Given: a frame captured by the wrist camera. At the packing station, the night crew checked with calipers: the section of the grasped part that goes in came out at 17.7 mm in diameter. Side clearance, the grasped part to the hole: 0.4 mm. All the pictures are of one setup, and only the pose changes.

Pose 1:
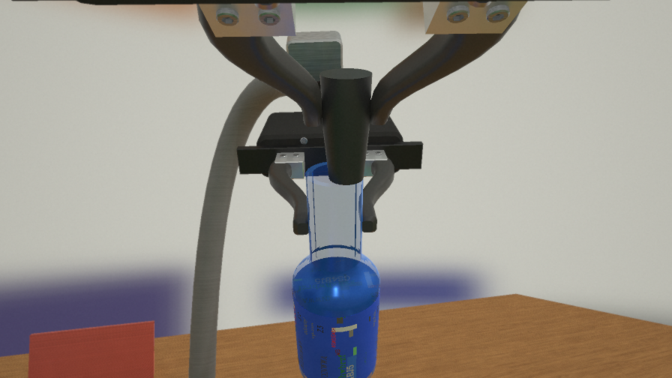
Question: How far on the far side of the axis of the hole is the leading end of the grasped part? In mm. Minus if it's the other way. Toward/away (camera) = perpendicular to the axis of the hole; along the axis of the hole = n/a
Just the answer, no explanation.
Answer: -4.1
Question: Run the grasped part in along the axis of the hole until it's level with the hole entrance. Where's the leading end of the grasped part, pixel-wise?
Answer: [346, 177]
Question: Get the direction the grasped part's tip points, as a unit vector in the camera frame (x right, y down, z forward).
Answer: [0.01, 0.89, 0.46]

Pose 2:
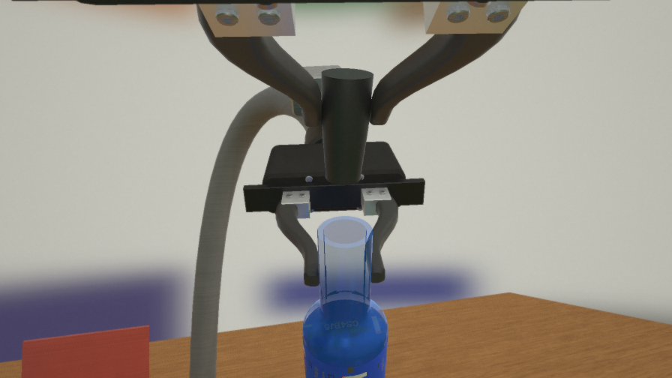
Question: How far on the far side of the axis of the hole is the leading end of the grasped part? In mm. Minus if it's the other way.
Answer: 2.1
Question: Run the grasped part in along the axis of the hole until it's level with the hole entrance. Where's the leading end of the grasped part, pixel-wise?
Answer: [343, 228]
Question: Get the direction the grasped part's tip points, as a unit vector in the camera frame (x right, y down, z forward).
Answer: [-0.04, 0.89, 0.46]

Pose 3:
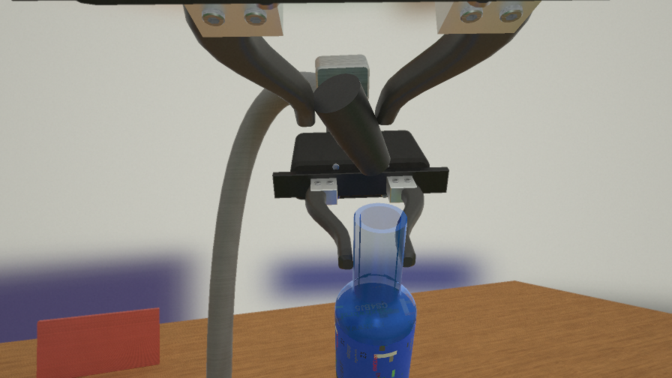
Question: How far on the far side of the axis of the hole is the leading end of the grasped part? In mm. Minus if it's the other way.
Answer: 3.2
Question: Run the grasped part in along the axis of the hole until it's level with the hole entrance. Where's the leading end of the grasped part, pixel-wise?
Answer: [372, 212]
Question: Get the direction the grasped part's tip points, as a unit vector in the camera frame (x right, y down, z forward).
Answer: [0.39, 0.55, 0.74]

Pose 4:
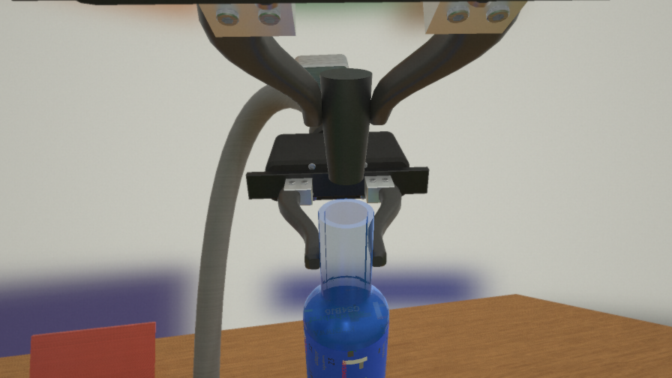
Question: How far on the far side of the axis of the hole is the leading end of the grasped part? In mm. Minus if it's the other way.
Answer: 0.0
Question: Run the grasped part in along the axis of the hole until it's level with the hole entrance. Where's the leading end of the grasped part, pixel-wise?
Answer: [346, 212]
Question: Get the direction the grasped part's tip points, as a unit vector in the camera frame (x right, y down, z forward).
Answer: [0.01, 0.88, 0.47]

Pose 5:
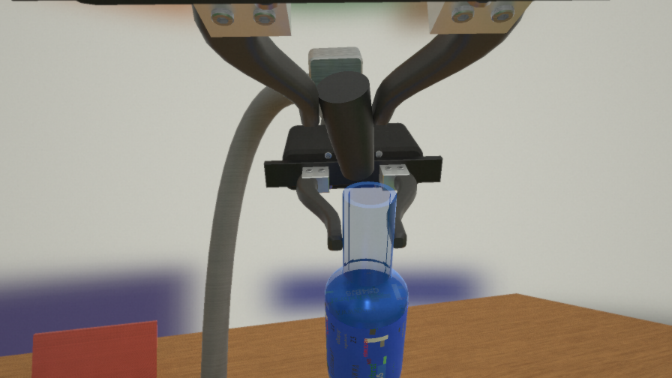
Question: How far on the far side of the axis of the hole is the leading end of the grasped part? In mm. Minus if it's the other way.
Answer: -0.7
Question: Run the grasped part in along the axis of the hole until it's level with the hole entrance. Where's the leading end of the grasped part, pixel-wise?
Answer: [357, 194]
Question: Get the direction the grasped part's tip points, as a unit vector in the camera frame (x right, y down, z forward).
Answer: [0.16, 0.66, 0.74]

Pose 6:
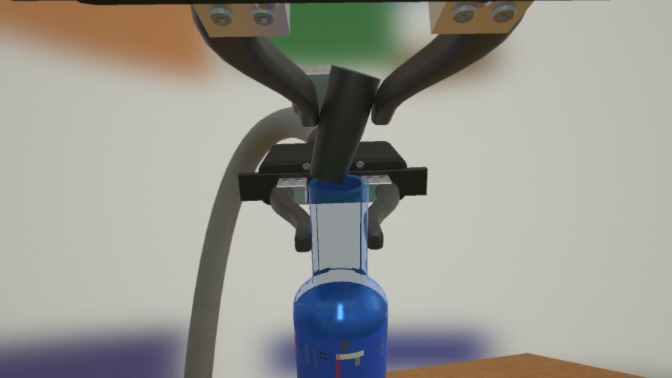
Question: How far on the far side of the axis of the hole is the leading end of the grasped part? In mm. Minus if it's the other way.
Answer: -0.5
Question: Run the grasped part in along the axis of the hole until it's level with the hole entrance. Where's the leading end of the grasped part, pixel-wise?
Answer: [327, 183]
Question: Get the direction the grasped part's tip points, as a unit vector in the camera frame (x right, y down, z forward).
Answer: [-0.27, 0.91, 0.31]

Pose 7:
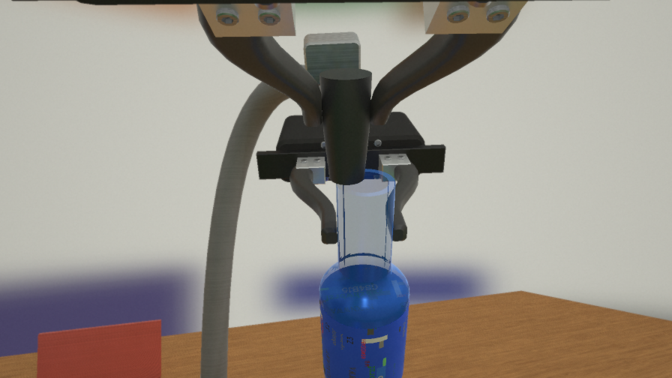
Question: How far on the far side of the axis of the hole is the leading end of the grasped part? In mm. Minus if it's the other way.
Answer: 1.4
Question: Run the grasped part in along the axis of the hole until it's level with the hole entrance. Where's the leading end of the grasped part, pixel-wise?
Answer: [346, 180]
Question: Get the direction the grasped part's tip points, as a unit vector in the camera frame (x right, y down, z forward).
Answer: [0.02, 0.88, 0.47]
